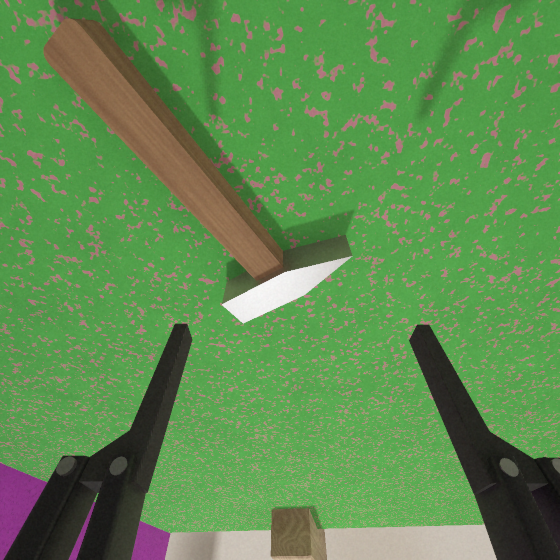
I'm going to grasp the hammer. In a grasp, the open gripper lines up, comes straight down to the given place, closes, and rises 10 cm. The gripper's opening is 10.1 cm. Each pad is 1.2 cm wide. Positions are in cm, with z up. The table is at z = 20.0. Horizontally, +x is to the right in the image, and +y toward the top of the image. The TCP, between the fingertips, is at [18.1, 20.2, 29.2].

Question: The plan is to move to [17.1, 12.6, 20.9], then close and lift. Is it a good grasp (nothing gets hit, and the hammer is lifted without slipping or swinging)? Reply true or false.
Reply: false

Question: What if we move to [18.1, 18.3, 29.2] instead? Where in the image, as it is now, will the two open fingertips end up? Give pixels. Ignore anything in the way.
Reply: [197, 356] and [401, 357]

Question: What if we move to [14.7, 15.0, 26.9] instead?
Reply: [161, 355] and [320, 356]

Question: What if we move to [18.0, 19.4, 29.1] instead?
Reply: [191, 342] and [403, 343]

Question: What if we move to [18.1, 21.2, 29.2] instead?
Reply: [185, 318] and [419, 319]
